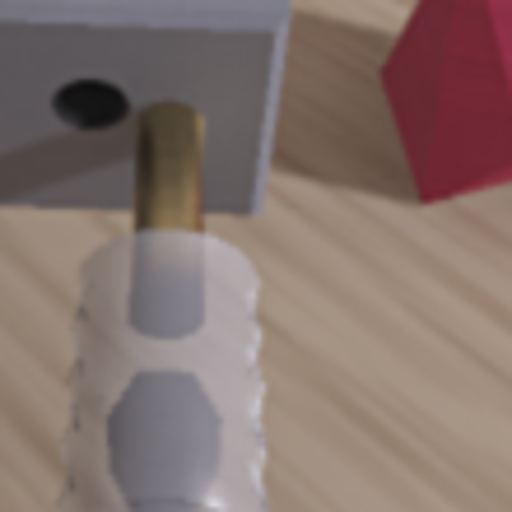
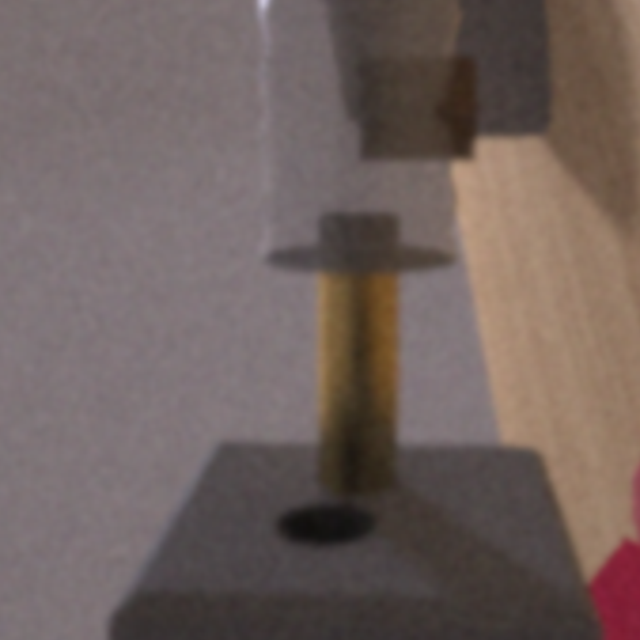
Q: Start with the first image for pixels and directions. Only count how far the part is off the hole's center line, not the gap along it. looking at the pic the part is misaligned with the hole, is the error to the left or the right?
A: to the right
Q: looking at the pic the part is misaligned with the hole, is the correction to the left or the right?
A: to the left
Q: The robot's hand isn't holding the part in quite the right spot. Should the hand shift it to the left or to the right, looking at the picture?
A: It should shift it to the left.
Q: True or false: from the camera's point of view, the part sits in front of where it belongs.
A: False
